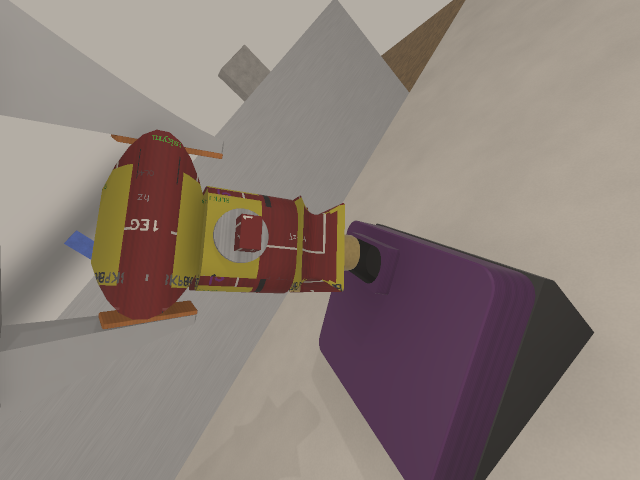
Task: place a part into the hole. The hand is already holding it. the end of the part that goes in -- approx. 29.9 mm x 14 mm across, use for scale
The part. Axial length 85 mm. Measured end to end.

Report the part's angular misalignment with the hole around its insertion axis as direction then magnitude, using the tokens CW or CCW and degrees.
CCW 21.0
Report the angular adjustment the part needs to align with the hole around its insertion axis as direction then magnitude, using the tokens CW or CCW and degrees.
CW 21.0
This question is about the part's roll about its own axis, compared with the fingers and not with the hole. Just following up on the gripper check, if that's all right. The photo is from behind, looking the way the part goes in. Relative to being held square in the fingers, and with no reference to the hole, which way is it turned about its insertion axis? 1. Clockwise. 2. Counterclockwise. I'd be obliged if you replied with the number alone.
2
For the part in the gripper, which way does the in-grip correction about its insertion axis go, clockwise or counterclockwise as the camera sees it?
clockwise
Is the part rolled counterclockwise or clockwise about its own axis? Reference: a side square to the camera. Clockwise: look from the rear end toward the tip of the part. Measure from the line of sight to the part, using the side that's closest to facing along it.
counterclockwise
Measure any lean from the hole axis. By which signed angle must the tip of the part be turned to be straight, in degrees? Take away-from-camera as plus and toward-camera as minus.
-3.8°
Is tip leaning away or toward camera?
away
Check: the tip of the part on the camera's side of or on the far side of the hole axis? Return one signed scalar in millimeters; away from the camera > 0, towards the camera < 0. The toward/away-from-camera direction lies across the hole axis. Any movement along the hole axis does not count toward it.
-3.0
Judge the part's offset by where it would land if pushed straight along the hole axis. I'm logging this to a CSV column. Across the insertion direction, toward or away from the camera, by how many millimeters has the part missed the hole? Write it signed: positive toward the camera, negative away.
3.0
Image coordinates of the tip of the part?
(341, 254)
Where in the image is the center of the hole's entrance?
(361, 259)
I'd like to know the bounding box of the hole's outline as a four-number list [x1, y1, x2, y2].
[345, 238, 380, 283]
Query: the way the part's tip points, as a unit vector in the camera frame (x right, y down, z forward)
[0.90, 0.11, 0.42]
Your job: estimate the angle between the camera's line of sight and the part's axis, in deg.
59.8°
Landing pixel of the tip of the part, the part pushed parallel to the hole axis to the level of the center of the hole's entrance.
(364, 259)
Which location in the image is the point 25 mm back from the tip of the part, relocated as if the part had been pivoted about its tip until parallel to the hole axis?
(284, 244)
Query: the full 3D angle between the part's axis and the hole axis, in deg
5.7°
